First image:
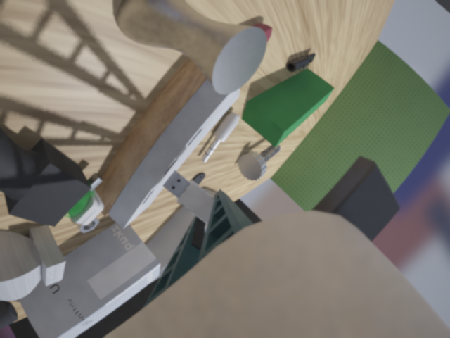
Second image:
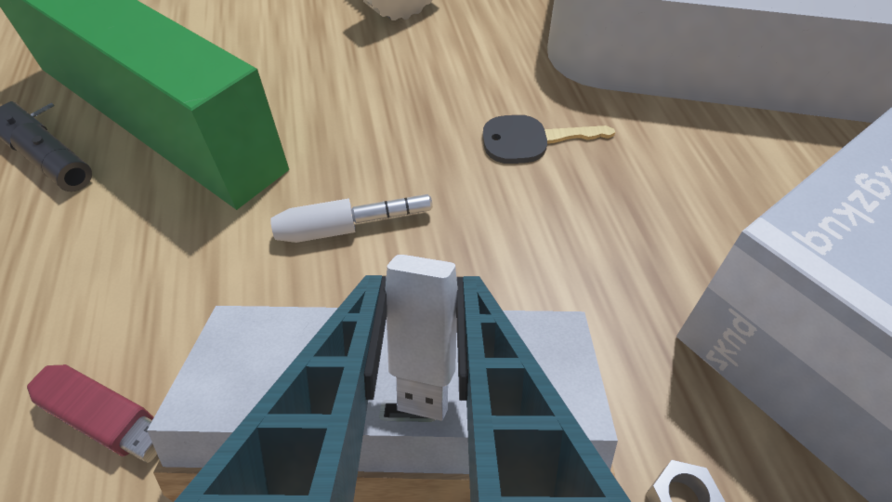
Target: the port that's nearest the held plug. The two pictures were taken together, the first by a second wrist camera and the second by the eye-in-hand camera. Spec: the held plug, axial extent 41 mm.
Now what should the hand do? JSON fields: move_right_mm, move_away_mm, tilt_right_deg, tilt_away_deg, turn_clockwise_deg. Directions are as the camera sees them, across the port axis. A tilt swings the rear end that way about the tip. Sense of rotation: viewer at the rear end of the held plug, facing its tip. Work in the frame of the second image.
{"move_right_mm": -3.5, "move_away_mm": 3.0, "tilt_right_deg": -1, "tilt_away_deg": -7, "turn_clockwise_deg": -16}
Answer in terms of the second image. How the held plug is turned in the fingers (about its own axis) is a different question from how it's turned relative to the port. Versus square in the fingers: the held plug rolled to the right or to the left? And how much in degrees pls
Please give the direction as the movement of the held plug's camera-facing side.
Left, 18°
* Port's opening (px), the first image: (169, 168)
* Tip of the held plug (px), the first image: (168, 177)
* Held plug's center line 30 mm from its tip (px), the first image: (207, 208)
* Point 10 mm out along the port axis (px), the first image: (182, 179)
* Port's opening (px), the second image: (408, 410)
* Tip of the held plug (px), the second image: (422, 410)
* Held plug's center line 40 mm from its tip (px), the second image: (421, 270)
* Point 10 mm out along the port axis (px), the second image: (406, 383)
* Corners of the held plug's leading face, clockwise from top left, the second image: (403, 399), (448, 409), (442, 421), (396, 410)
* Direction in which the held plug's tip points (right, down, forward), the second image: [-0.01, 0.89, 0.46]
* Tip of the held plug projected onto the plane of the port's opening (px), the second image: (422, 418)
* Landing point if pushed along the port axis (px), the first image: (164, 174)
